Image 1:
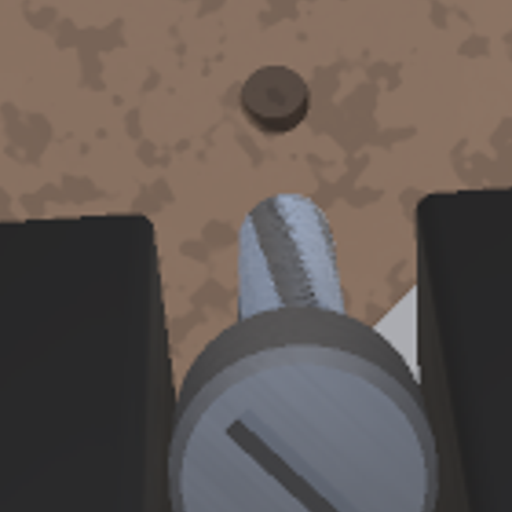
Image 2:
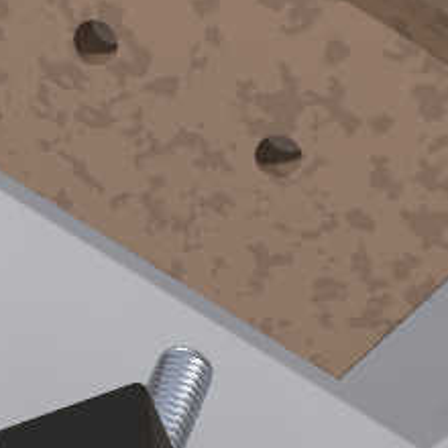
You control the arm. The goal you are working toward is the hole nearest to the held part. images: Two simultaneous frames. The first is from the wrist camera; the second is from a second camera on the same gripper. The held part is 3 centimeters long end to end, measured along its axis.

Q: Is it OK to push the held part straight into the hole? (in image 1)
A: Yes. It's lined up and straight, so push it straight in.
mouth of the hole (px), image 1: [274, 99]
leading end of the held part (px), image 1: [285, 237]
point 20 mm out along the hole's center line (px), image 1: [278, 161]
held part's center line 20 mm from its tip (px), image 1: [295, 373]
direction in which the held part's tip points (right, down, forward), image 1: [0.02, -0.14, 0.99]
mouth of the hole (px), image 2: [278, 156]
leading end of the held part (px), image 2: [185, 367]
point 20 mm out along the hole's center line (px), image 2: [236, 253]
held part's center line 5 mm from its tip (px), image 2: [169, 405]
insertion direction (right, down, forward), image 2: [0.38, -0.64, 0.67]
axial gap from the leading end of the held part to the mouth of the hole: 38 mm
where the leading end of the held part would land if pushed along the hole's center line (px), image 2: [277, 155]
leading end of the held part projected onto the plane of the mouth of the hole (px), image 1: [275, 99]
